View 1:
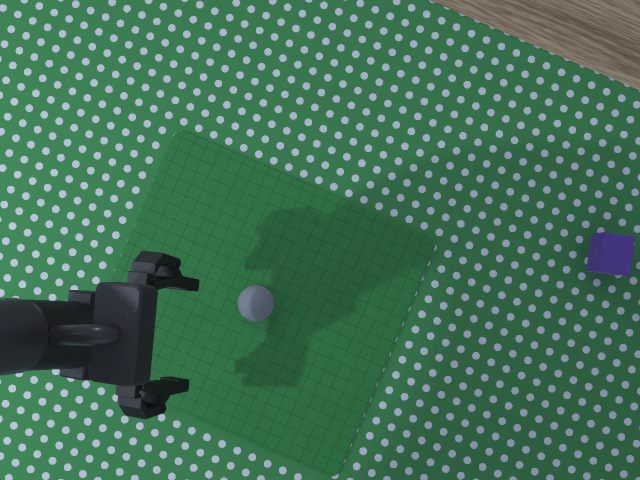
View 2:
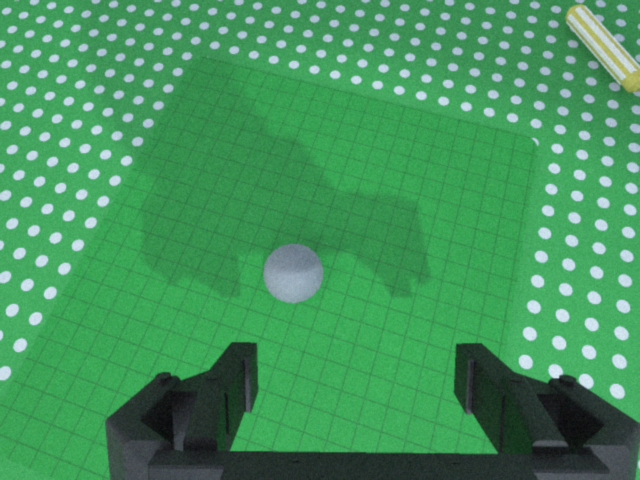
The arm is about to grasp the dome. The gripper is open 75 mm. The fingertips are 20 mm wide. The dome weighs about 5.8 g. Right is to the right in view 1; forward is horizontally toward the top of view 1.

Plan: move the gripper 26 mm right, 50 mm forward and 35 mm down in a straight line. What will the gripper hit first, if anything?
Nothing
